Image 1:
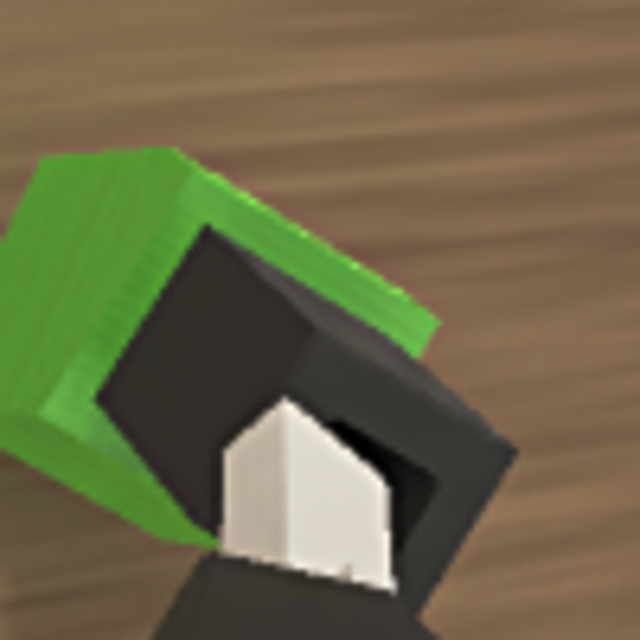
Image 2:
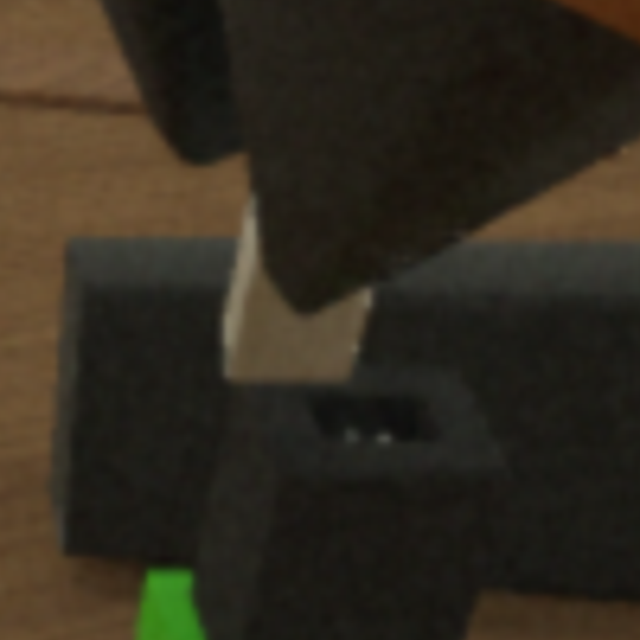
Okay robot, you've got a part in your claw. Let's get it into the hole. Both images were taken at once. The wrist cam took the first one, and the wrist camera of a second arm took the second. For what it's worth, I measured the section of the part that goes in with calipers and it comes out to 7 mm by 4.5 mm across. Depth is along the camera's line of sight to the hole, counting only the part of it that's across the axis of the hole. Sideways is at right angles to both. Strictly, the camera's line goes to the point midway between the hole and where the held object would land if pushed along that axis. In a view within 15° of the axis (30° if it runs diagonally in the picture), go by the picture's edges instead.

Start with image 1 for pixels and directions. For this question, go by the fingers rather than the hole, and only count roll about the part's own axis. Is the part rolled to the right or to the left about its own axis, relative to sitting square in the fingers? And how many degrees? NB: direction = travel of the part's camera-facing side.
30° right

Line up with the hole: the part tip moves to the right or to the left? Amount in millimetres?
1.2 mm right

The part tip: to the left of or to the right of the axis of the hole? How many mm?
1.2 mm left

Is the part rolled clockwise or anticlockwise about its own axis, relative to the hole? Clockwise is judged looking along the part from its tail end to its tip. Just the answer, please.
Clockwise

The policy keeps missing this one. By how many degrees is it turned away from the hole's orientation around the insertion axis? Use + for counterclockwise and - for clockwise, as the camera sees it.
-7°

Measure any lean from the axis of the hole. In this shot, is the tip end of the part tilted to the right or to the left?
It's tilted to the right.

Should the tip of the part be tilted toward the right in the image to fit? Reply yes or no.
no

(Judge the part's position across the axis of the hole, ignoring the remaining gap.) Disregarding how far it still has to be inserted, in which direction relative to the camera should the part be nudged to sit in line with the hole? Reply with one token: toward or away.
away

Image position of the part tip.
(304, 465)

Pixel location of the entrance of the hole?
(363, 490)

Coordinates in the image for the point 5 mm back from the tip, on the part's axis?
(306, 533)

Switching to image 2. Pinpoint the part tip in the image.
(286, 350)

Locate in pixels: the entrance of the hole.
(373, 416)

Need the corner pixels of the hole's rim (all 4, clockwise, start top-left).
(302, 392), (422, 392), (445, 440), (322, 439)

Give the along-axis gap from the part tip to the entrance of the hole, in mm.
4.4

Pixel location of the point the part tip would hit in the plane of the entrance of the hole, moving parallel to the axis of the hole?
(272, 413)

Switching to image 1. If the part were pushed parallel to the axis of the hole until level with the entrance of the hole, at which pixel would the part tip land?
(272, 431)
